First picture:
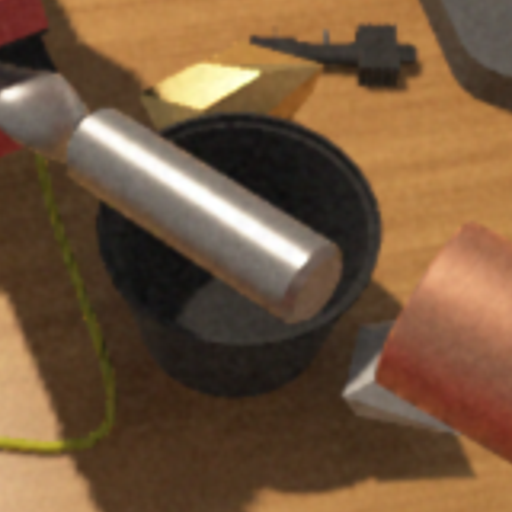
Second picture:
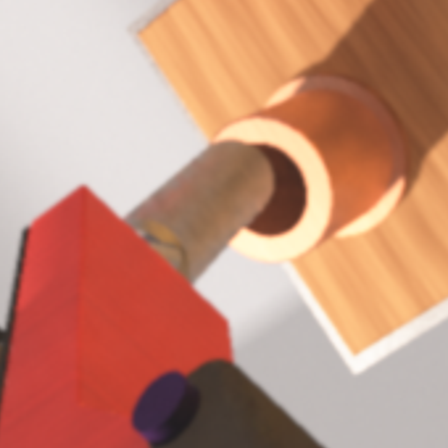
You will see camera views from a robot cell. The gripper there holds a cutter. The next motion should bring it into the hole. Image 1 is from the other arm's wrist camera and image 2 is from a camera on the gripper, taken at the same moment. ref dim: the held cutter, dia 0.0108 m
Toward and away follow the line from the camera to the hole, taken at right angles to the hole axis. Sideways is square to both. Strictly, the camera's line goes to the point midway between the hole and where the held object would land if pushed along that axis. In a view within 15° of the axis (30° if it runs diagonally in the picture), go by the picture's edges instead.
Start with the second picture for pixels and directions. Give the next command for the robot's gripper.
Tilt the cutter's tail end 7 degrees up in the image and 9 degrees farther from the camera, pivoting on its leading end. Shift the cutter 3 mm down in the image and 4 mm farther from the camera. Then guide it straight in.
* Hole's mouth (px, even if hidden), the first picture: [422, 302]
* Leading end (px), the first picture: [318, 289]
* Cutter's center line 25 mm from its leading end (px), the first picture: [167, 192]
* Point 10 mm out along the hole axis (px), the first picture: [347, 259]
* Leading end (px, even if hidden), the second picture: [235, 176]
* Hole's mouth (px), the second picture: [263, 189]
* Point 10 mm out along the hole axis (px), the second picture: [231, 207]
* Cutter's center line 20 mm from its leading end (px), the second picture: [191, 219]
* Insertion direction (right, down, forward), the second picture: [0.51, -0.09, 0.86]
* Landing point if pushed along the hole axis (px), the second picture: [273, 157]
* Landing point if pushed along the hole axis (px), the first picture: [403, 338]
